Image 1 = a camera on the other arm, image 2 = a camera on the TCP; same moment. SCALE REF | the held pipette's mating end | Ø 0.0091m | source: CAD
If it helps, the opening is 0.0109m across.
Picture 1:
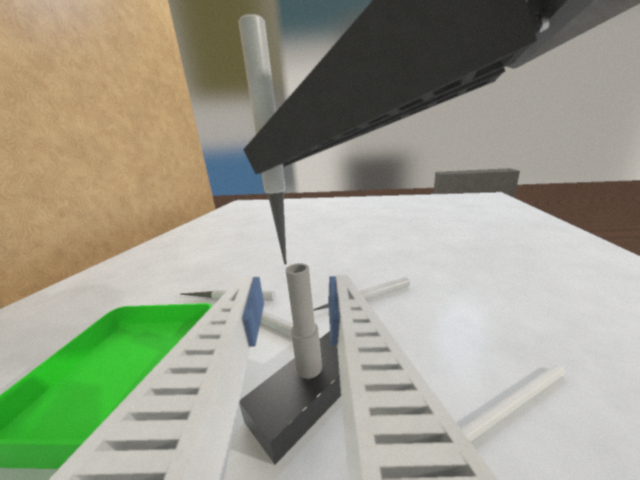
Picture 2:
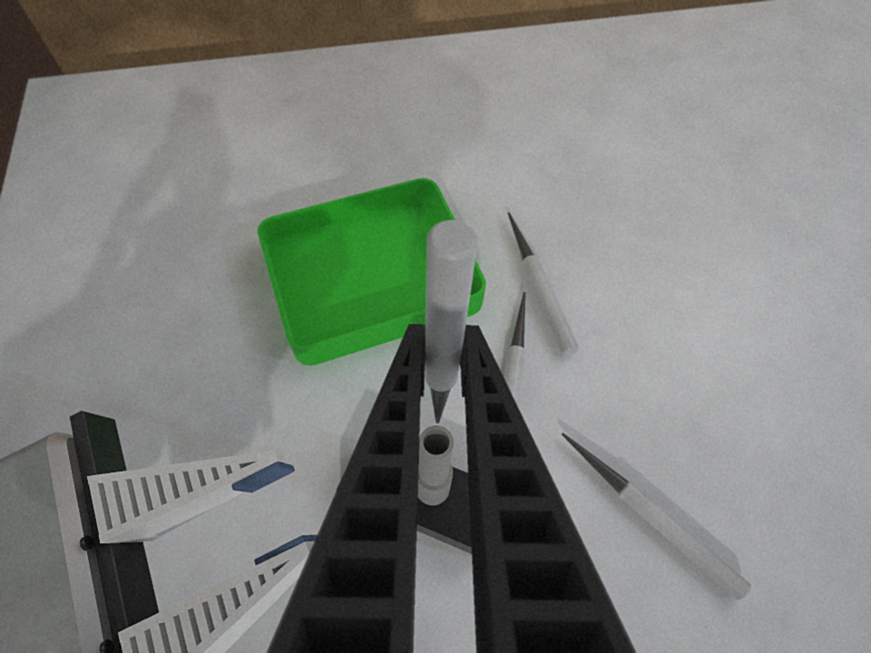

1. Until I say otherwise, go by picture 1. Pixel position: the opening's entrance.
[297, 268]
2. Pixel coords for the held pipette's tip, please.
[285, 264]
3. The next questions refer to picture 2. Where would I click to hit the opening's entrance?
[436, 441]
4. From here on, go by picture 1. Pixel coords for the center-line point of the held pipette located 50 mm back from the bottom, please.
[273, 180]
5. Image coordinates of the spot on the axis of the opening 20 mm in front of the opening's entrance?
[293, 237]
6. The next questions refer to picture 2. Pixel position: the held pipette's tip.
[437, 421]
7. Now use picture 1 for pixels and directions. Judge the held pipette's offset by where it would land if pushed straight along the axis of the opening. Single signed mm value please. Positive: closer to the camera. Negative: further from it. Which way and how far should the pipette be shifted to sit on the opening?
5
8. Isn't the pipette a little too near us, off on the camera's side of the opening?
No
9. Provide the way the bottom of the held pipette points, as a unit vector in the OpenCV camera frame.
[0.08, 0.93, 0.36]
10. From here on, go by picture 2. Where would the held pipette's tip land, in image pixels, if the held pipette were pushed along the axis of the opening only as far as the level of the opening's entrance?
[437, 422]
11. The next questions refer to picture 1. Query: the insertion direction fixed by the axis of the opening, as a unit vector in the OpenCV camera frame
[0.08, 0.93, 0.36]
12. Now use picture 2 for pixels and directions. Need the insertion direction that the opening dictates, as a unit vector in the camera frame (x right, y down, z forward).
[-0.02, 0.50, 0.87]
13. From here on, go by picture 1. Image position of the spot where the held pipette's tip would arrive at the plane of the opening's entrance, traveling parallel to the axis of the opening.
[285, 266]
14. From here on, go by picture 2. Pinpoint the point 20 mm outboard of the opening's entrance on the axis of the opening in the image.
[437, 425]
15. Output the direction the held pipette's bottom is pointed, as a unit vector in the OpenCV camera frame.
[-0.02, 0.50, 0.87]
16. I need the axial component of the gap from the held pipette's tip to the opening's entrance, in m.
0.002 m
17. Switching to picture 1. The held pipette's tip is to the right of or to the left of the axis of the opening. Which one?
left
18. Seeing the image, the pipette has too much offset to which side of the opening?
The left
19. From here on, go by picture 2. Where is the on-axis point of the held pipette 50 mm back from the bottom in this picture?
[441, 370]
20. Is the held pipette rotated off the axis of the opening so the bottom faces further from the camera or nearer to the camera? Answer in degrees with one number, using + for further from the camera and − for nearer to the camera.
0
